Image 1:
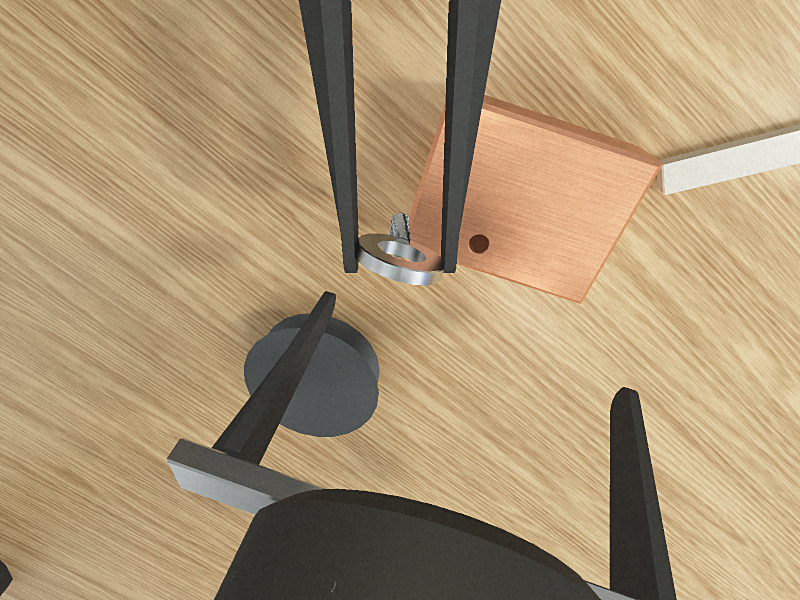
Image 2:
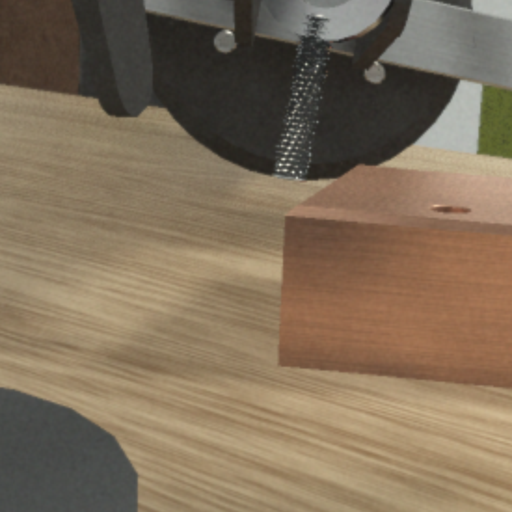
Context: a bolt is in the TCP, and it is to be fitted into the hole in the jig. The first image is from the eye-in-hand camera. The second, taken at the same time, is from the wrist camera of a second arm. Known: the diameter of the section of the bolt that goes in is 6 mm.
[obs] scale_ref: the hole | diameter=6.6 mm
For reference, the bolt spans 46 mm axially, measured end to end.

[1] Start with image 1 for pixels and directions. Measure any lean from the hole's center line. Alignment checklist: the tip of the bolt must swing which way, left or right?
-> right
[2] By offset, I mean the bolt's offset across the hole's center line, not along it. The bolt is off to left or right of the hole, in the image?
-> Left
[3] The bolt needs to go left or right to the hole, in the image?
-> Right
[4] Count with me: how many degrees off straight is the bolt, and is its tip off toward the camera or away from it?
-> 6 degrees, away from the camera.
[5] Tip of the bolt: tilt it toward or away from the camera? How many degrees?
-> Toward, 6°
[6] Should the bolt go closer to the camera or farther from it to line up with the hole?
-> Farther
